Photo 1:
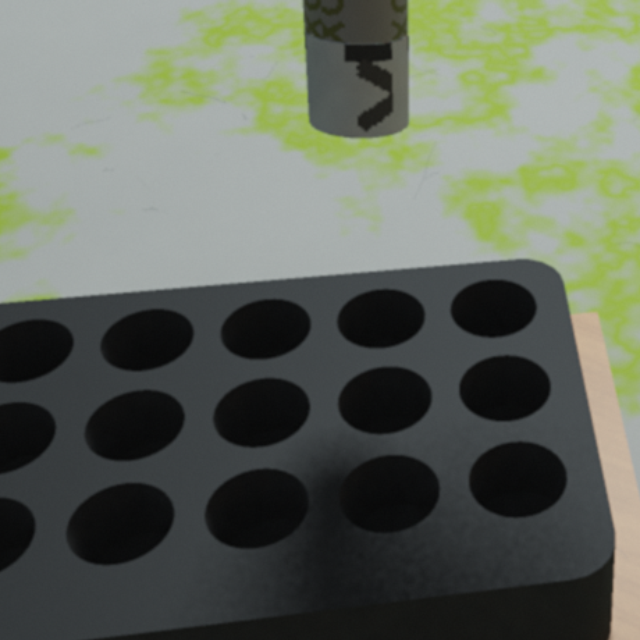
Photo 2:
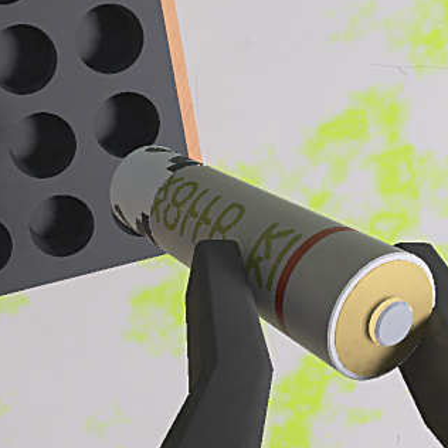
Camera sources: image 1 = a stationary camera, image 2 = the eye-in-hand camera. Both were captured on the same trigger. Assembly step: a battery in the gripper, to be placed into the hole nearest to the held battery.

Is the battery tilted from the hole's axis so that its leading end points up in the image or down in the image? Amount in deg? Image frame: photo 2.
up, 2°
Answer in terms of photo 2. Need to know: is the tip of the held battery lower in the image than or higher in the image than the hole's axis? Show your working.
Leading end at (147, 187), hole at (127, 125)
Gap along the axis ≈ 43.8 mm
Pushed straight in, it lands at (104, 137)
Its miss has a component of 11.6 px down in the image
Scale that way ≈ 4.36 px/mm
Offset = 11.6 / 4.36 = 2.7 mm
Answer: lower
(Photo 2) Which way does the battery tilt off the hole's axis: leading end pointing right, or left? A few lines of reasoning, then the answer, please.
Leading end at (147, 187)
50 mm back along its center line: (385, 319)
If it were straight, that would be at (263, 319)
The difference has a component of 132.9 px right
At about 9.62 px/mm, that's 132.9 / 9.62 = 13.8 mm
Its tail end leans asin(13.8 / 50) = 16° that way, so its leading end points left
Answer: left
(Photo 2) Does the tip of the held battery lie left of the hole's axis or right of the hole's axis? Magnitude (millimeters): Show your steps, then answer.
Leading end at (147, 187), hole at (127, 125)
Gap along the axis ≈ 43.8 mm
Pushed straight in, it lands at (104, 137)
Its miss has a component of 22.7 px left
Scale that way ≈ 4.36 px/mm
Offset = 22.7 / 4.36 = 5.2 mm
Answer: left, 5.2 mm
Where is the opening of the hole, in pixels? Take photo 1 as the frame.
(381, 318)
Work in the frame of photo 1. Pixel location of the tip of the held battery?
(359, 123)
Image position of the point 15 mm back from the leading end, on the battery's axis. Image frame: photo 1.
(356, 19)
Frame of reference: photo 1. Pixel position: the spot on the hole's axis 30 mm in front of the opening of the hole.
(360, 178)
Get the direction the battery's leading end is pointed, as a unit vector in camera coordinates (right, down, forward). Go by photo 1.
[-0.08, 0.87, 0.49]
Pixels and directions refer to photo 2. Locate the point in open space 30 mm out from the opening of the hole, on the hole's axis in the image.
(158, 153)
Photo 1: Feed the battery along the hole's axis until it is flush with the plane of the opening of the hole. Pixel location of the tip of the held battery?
(391, 339)
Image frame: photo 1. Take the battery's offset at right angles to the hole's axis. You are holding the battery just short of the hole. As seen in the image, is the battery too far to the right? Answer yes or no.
Yes
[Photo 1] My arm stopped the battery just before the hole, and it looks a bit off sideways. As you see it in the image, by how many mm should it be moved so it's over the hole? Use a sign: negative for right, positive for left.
+1.1 mm
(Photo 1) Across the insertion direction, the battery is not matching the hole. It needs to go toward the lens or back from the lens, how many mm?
Back from the lens, 5.7 mm.
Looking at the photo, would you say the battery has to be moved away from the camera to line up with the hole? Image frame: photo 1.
Yes
